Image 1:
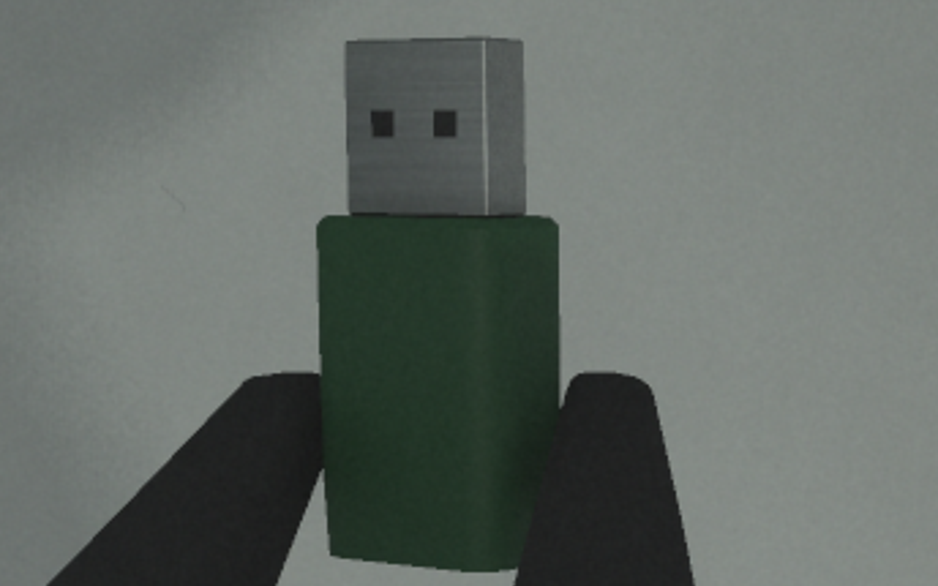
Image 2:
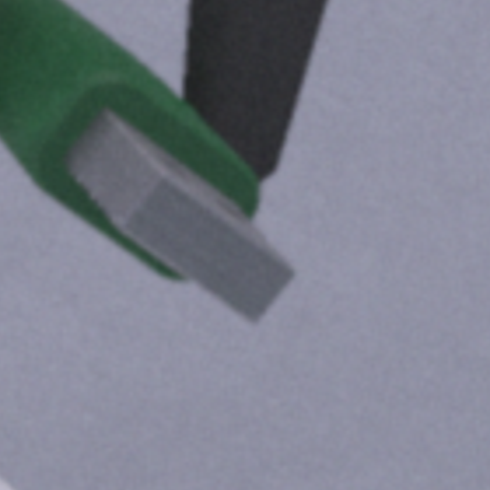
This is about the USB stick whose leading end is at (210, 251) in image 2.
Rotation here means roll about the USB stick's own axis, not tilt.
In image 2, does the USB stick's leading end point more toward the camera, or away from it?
toward
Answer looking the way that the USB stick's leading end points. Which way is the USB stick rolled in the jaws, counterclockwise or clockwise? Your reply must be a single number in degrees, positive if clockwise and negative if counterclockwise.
-26
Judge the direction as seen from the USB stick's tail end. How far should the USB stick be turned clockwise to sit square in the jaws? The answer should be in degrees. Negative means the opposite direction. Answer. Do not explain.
26
